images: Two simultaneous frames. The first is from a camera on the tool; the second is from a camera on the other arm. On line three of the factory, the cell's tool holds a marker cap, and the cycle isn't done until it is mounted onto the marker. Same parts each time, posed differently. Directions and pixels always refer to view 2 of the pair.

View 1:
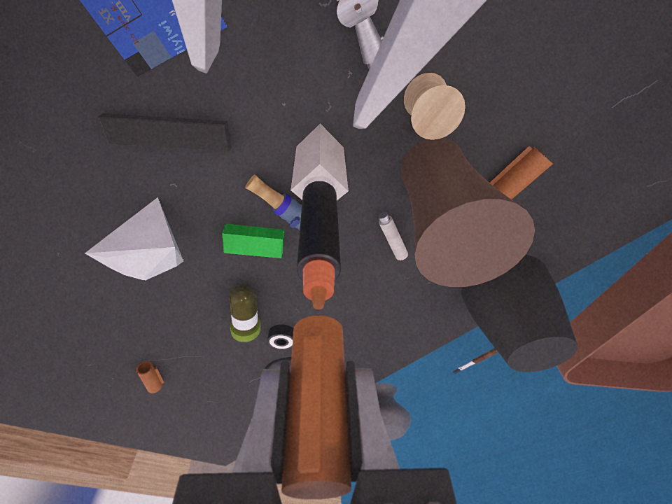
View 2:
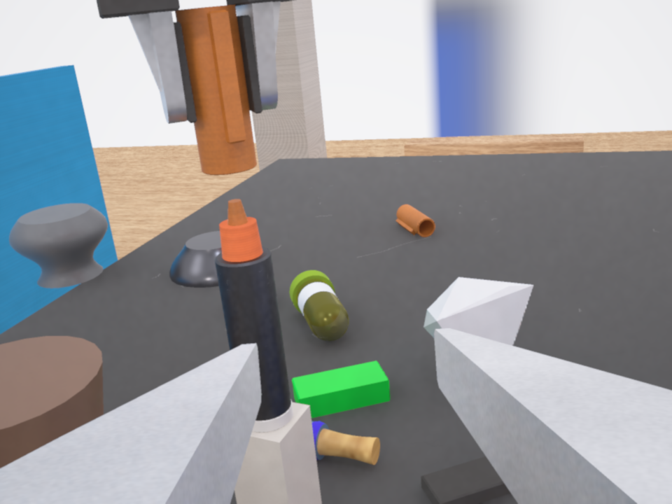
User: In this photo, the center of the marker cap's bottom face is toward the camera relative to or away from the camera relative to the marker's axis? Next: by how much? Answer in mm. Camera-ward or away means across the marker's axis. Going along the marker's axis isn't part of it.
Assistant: 0.0 mm
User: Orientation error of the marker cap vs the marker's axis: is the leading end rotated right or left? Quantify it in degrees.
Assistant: 0°

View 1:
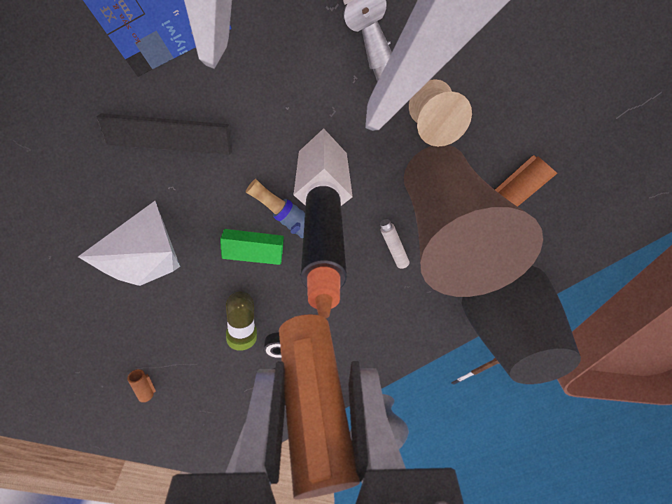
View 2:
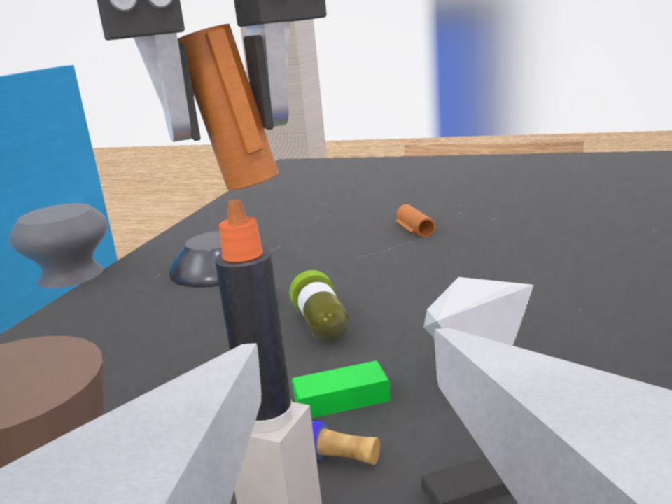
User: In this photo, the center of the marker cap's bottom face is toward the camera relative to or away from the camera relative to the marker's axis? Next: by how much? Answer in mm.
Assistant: 1.5 mm away
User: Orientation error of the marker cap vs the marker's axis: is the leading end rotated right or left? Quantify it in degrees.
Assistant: 11° right

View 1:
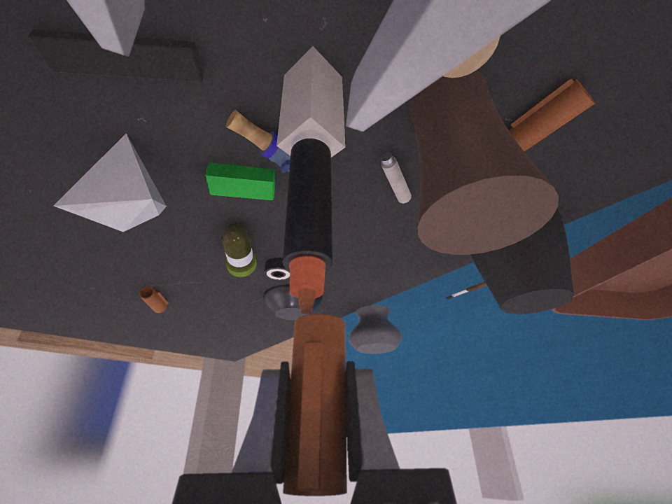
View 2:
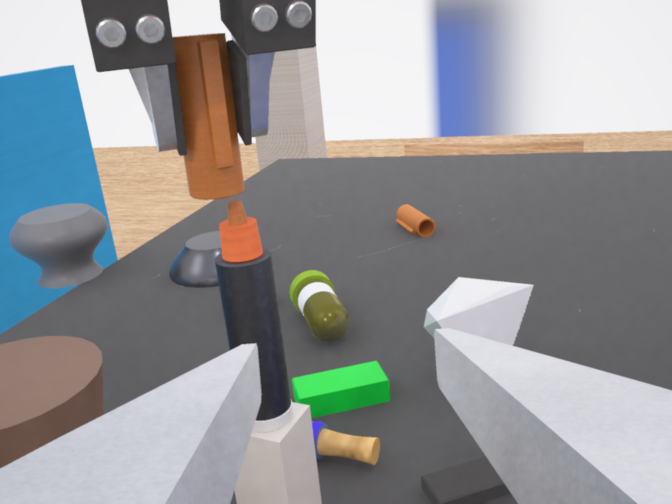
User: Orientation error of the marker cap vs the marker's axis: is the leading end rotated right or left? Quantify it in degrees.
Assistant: 1° left
